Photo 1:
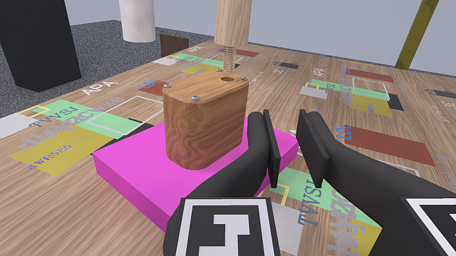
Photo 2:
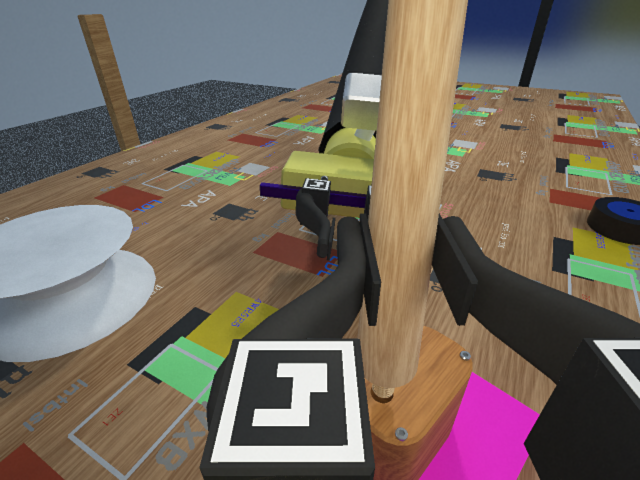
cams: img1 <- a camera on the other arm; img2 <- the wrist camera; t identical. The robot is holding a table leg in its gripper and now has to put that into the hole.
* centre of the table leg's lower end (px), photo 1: (228, 70)
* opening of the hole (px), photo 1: (227, 79)
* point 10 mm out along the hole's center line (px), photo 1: (228, 63)
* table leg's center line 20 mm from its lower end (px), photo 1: (231, 37)
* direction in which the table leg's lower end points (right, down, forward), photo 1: [-0.10, 0.88, 0.47]
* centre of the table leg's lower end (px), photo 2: (383, 388)
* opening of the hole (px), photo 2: (382, 392)
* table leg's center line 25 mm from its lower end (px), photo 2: (388, 343)
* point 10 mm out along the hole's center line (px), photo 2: (384, 375)
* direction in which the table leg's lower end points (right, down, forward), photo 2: [0.04, 0.81, 0.59]
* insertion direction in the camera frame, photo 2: [0.01, 0.83, 0.55]
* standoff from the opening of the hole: 5.2 mm
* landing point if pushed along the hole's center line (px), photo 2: (381, 397)
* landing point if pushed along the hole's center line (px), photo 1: (227, 78)

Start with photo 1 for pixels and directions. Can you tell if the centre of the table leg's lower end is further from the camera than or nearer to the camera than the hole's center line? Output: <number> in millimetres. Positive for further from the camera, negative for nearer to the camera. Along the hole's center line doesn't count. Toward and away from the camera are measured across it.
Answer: +1.8

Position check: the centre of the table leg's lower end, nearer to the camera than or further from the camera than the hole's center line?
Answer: further

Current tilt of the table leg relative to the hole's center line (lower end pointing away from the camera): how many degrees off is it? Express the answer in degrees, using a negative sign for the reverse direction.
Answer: -2.5

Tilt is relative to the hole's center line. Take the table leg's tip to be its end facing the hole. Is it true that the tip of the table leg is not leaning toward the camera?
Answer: No

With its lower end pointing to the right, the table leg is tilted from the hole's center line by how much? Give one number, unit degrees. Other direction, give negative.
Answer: -1.2

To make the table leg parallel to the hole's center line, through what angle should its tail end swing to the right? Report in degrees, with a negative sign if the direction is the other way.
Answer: -1.2

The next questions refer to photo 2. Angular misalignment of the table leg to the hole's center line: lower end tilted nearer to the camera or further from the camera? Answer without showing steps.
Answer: further
